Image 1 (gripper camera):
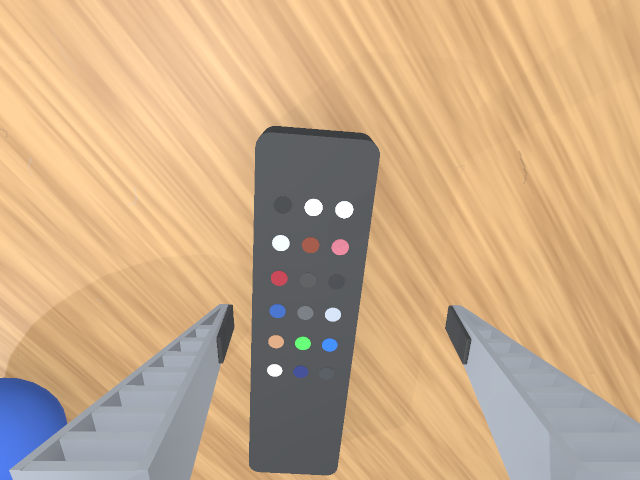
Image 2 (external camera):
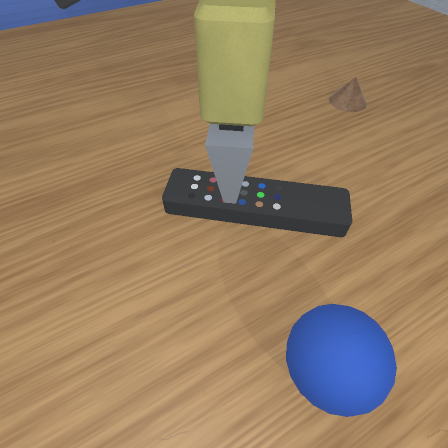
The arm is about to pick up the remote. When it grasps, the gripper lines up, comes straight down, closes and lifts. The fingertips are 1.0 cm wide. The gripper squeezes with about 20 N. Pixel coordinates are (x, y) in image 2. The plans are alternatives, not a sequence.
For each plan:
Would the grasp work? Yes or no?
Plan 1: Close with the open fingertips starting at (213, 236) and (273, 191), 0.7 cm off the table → No
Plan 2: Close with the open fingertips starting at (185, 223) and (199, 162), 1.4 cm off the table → Yes
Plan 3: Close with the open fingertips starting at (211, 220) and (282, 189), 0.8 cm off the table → No
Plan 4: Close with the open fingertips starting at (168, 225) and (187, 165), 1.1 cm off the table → Yes
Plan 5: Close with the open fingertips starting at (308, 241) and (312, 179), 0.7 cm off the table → Yes
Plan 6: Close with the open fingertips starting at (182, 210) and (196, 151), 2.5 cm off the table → No
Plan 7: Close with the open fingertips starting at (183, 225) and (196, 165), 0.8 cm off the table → Yes
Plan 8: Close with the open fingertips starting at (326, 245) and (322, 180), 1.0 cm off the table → Yes
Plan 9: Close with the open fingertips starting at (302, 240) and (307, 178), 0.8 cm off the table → Yes
